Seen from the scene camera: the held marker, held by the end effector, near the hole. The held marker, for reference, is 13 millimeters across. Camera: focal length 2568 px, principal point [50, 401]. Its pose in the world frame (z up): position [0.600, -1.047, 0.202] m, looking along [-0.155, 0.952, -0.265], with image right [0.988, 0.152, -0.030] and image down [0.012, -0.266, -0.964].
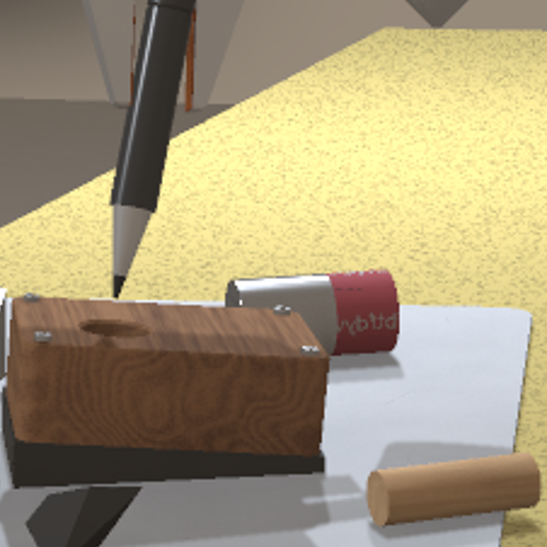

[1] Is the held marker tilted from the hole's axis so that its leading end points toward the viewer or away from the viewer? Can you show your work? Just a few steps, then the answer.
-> If it were straight, the held marker would be seen about 78° from end-on
It's seen about 93° from end-on
Its back end leans 93 - 78 = 15° away from the viewer, so its leading end points toward the viewer
=> toward
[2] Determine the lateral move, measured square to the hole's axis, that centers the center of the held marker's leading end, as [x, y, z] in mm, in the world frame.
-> [0.8, -2.3, 0.0]
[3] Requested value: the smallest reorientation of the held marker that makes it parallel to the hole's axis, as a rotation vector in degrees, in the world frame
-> [16, -5, -1]
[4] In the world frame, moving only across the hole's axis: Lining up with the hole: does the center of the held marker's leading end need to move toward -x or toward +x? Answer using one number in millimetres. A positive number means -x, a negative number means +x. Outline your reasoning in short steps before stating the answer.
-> Move to the right ≈ 0.6 mm, along [0.99, 0.11, -0.10]
Move away from the viewer ≈ -2.4 mm, along [-0.11, 0.99, -0.01]
x: 0.6 × 0.99 + -2.4 × -0.11 = 0.9 mm
=> -0.9
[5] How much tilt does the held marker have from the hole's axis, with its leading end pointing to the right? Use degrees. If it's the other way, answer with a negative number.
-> -6
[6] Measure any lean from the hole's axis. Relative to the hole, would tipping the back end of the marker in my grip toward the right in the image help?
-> No
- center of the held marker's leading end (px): [115, 298]
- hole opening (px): [115, 328]
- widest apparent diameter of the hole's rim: 69 px
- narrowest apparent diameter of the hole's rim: 16 px
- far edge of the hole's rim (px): [115, 320]
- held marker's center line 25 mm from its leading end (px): [132, 207]
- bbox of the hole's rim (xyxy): [80, 319, 149, 336]
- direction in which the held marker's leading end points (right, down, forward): [-0.19, 0.98, 0.00]
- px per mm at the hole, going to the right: 3.7
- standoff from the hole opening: 7.7 mm
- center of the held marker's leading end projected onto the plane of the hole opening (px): [113, 325]
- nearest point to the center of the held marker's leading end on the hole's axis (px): [117, 300]
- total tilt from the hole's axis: 16 degrees
